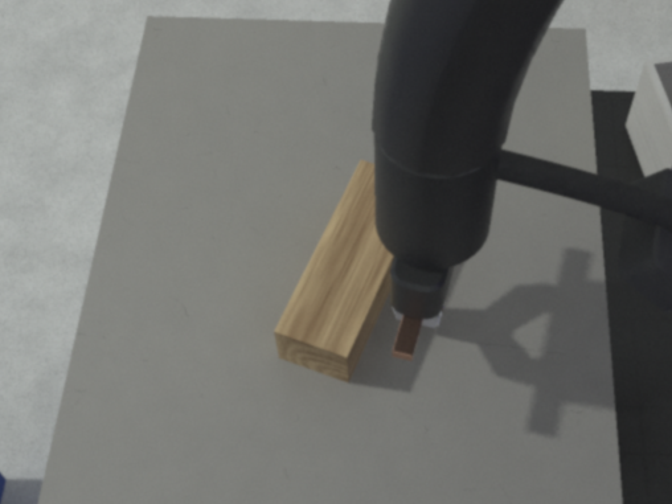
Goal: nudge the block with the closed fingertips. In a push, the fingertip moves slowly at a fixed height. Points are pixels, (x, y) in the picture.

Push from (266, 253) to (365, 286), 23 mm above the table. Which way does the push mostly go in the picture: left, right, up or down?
right

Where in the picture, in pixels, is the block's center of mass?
(354, 267)

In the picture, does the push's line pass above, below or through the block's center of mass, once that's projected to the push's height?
Below it

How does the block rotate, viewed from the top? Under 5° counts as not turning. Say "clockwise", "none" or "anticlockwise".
anticlockwise
